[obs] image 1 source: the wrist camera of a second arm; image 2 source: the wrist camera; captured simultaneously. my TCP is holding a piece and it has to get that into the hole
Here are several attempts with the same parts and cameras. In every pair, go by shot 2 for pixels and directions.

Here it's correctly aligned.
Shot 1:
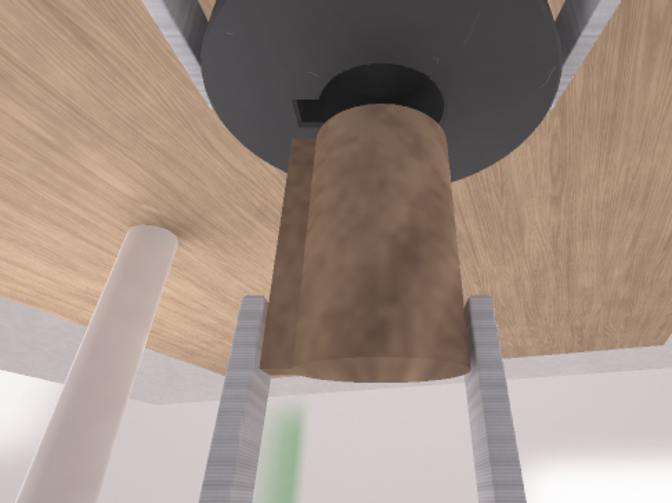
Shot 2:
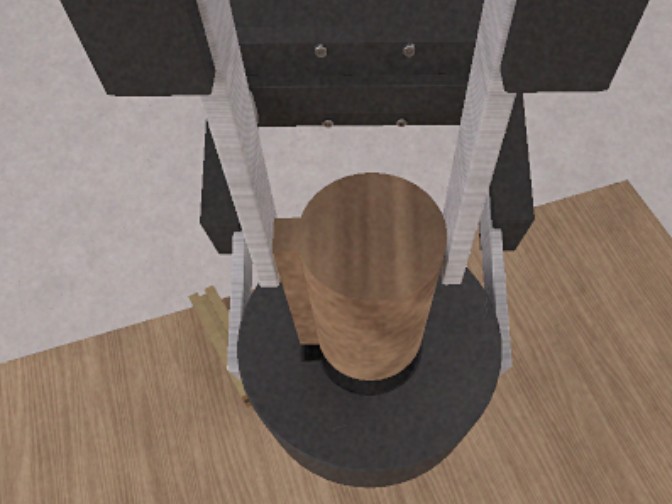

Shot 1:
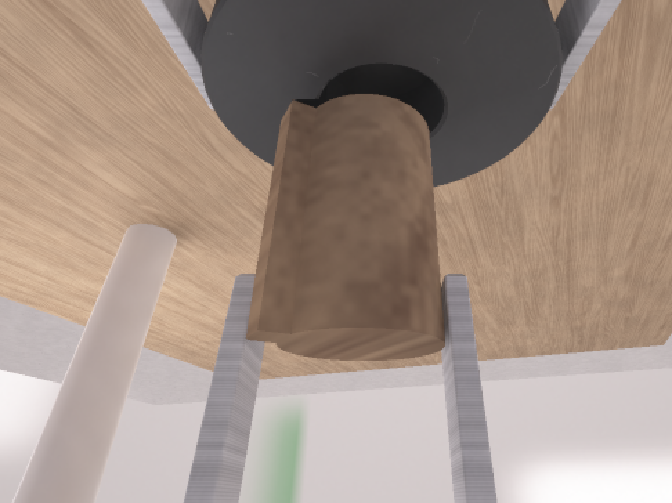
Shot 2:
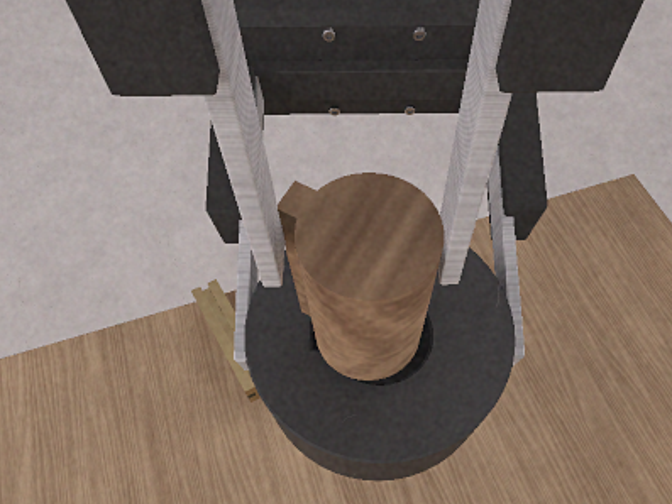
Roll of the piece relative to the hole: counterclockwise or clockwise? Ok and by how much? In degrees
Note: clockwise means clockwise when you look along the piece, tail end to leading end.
29° clockwise

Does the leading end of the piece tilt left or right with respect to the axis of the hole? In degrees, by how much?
0°

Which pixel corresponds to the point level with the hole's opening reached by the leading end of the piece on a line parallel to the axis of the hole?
(367, 339)

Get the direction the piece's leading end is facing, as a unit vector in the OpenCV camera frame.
[0.00, 0.33, 0.94]

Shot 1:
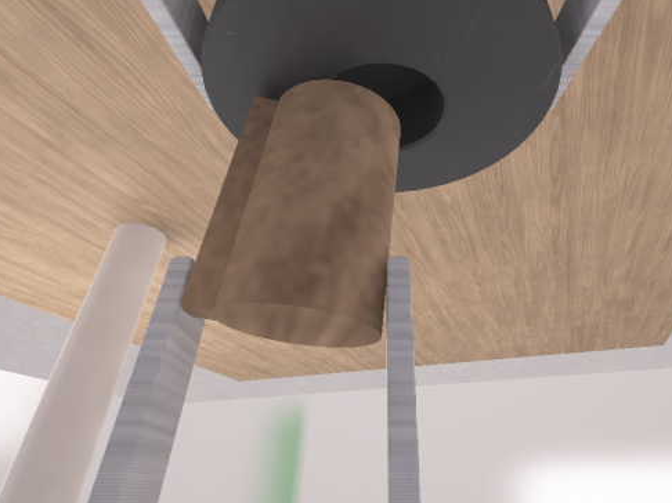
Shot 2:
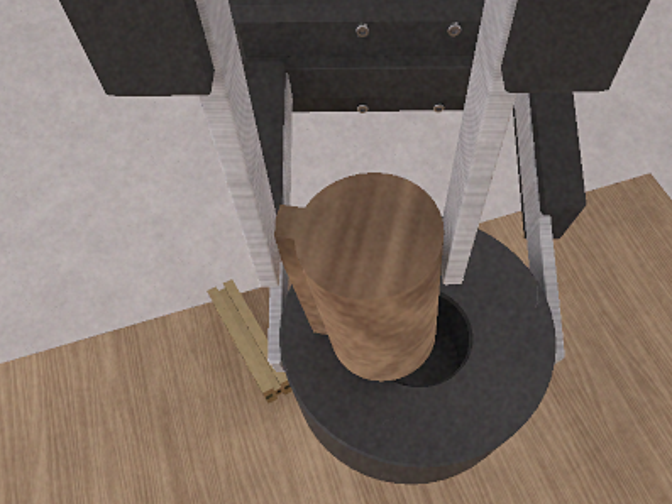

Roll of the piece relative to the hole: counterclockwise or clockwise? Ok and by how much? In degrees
14° clockwise

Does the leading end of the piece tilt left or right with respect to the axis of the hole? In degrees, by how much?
5° right

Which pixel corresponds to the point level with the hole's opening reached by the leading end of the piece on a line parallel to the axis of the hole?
(382, 336)

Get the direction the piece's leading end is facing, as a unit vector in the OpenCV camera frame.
[0.09, 0.34, 0.94]
